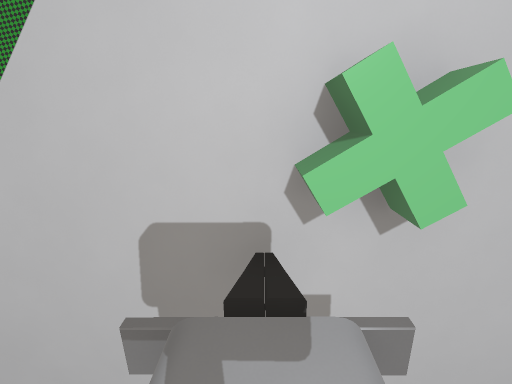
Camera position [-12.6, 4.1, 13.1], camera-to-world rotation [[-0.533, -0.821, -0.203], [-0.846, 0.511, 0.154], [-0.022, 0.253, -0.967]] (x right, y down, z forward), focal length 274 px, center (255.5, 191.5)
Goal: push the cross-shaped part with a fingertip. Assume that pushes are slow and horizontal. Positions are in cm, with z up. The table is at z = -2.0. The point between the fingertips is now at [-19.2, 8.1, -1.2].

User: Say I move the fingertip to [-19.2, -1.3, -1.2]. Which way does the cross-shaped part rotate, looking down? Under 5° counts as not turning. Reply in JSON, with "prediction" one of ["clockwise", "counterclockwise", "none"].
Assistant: {"prediction": "counterclockwise"}

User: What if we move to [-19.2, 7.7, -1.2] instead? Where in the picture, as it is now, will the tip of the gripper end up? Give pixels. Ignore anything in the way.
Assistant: [270, 256]
